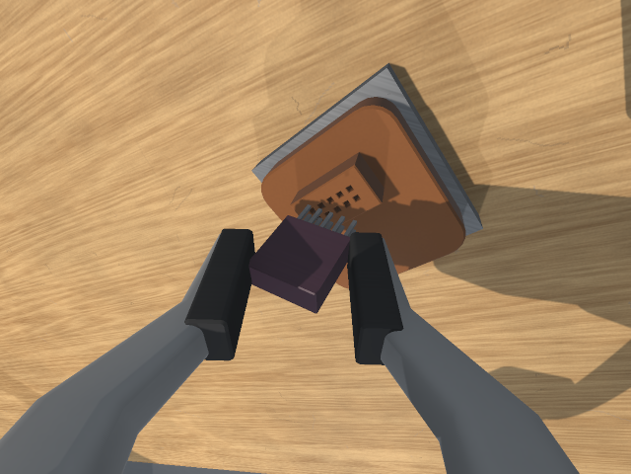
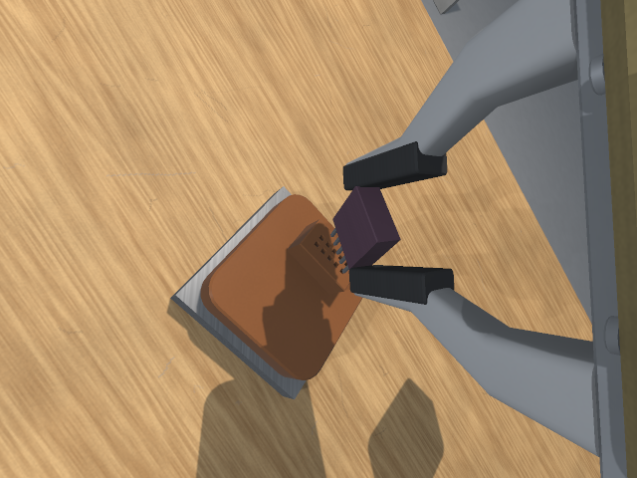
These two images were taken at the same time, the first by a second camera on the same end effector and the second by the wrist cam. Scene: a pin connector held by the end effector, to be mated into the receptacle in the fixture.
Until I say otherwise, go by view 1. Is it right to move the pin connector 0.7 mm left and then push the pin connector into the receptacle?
No. Swing the pin connector's tail end 11° right and 14° to the near side, pivoting on its tip. Twist it 41° counterclockwise, as seen from its tail end. Then make that move, and push it straight in.
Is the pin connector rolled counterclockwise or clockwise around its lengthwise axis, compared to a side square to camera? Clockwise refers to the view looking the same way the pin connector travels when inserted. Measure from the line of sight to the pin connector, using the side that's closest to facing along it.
Counterclockwise
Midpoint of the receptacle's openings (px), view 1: (333,204)
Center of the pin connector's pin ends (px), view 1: (331,218)
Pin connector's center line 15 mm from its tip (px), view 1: (305,254)
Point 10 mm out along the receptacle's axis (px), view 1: (327,222)
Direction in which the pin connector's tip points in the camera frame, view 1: [0.47, -0.65, 0.60]
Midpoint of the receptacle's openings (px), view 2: (332,254)
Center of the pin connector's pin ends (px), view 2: (342,252)
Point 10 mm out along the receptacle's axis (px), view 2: (349,248)
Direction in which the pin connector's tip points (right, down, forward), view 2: [-0.32, 0.46, 0.83]
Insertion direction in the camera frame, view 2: [-0.54, 0.24, 0.80]
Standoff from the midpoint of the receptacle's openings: 6.5 mm
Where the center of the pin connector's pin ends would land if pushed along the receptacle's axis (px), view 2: (331,256)
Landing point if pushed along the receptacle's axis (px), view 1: (335,207)
